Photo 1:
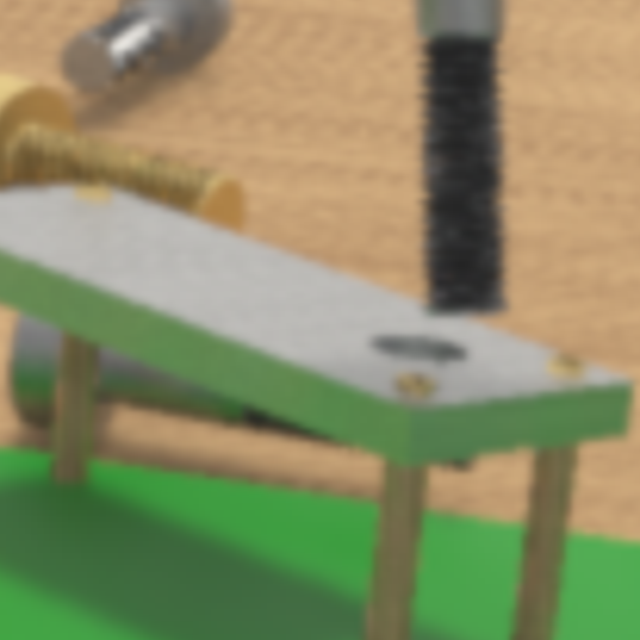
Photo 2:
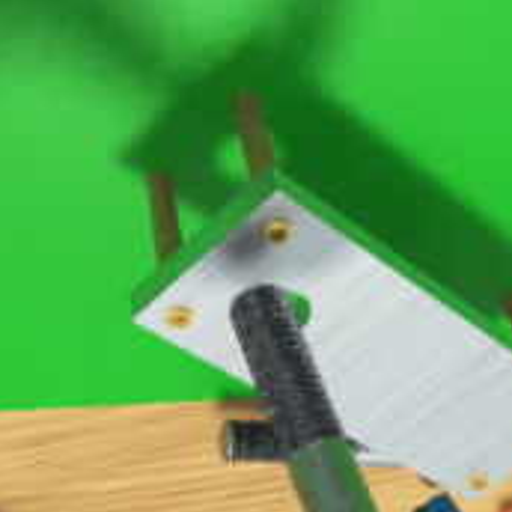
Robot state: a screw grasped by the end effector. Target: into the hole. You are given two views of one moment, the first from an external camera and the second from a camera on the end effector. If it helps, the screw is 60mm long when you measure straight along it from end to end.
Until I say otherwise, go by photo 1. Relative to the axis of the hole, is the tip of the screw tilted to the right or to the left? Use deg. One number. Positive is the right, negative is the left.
8
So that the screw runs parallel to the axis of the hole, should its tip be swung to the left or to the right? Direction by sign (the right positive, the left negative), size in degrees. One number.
-8
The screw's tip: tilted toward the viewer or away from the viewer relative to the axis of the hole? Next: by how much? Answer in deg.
6° toward
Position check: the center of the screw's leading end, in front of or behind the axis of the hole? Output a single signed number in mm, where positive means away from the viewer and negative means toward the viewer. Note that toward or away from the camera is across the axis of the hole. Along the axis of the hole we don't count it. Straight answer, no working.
-10.4
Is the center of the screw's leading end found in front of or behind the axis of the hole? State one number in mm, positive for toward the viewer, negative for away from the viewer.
10.4
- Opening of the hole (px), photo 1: (419, 348)
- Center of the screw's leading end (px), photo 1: (465, 312)
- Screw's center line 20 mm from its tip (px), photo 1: (461, 124)
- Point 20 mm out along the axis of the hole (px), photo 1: (440, 169)
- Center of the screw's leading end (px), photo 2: (257, 303)
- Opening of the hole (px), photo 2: (278, 315)
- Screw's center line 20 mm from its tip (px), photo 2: (297, 404)
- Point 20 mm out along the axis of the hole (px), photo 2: (300, 405)
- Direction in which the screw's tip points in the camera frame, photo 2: [-0.36, -0.71, 0.61]
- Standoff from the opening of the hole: 7.1 mm
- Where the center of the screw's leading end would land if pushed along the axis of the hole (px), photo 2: (250, 273)
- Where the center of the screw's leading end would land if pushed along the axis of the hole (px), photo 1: (457, 375)
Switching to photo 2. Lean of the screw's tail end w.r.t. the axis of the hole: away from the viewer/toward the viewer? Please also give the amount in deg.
7° away
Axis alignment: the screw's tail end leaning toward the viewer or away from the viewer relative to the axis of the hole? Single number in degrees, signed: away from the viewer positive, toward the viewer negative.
7
